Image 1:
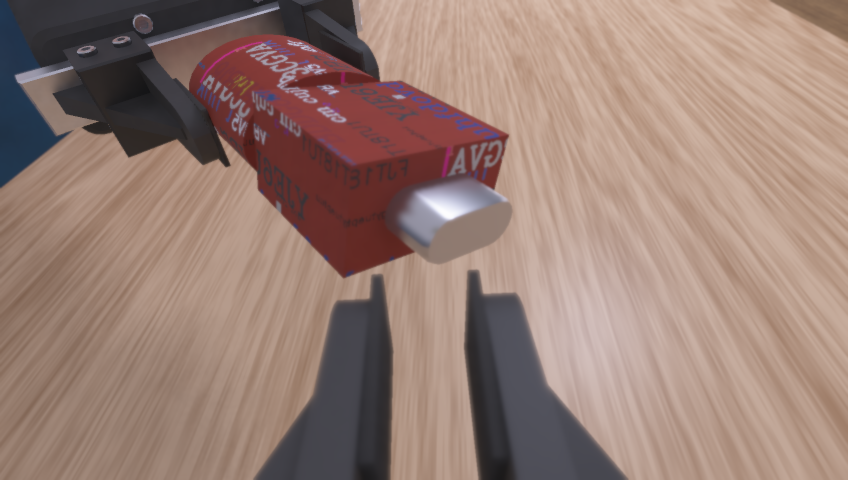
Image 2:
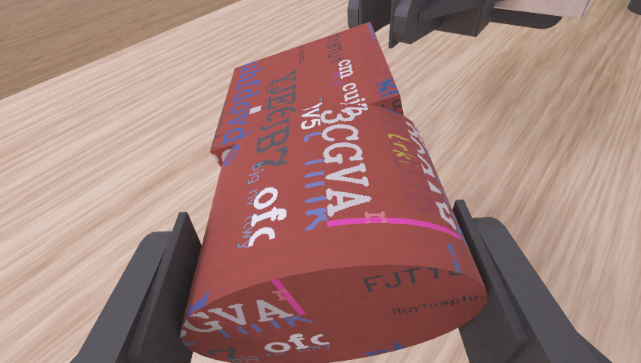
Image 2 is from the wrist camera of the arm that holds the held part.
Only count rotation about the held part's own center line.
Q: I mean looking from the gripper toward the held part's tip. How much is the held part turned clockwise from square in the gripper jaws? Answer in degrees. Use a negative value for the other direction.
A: -16

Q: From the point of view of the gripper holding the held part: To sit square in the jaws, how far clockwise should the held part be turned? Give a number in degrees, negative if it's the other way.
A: 16
